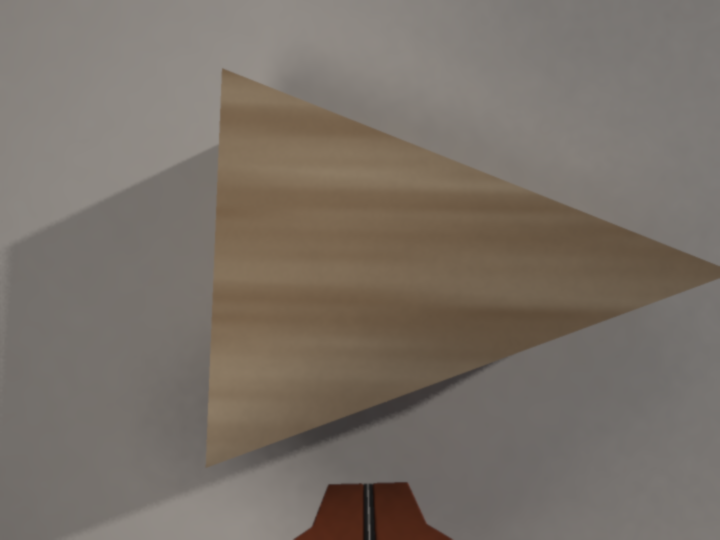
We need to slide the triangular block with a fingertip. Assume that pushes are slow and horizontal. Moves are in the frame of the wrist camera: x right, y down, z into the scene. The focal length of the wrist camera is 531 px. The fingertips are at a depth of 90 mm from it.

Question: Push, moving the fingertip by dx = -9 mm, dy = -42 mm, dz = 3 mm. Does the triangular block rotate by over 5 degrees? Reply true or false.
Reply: true
